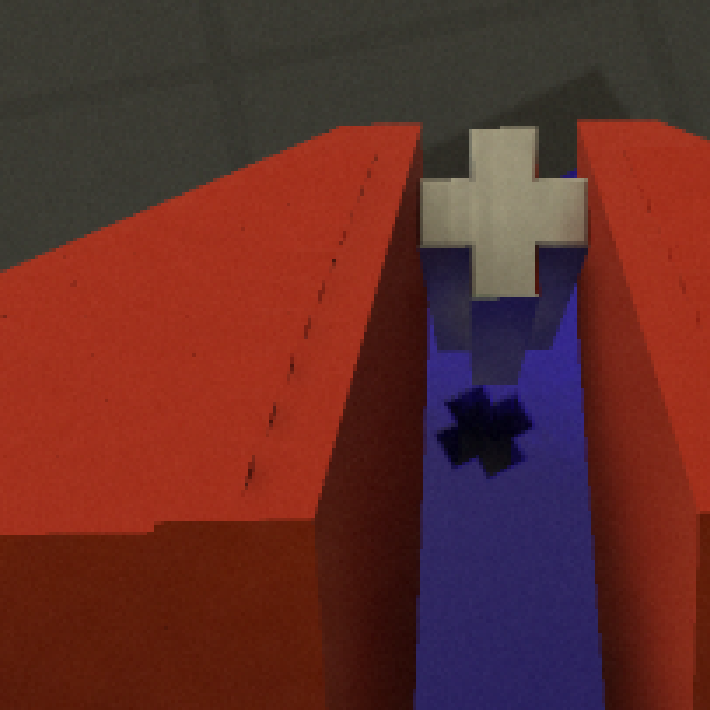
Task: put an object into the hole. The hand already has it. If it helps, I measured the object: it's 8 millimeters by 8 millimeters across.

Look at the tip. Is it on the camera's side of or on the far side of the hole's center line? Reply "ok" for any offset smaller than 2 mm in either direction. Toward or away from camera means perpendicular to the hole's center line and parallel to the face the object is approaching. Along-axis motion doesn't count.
Camera's side

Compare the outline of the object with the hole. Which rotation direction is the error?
Clockwise

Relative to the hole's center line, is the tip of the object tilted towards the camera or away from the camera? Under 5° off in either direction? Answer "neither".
Away

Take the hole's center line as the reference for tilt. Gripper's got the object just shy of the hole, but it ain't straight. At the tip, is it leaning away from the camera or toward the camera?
Away

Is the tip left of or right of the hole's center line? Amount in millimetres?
Right, 0.4 mm

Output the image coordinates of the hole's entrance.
[485, 429]

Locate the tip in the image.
[493, 328]

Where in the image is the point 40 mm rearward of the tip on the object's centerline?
[501, 238]

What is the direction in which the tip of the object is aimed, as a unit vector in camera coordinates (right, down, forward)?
[-0.02, 0.12, 0.99]

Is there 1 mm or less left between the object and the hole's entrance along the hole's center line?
No

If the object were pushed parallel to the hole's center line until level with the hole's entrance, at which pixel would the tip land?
[487, 515]

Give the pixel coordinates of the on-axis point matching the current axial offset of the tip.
[490, 221]
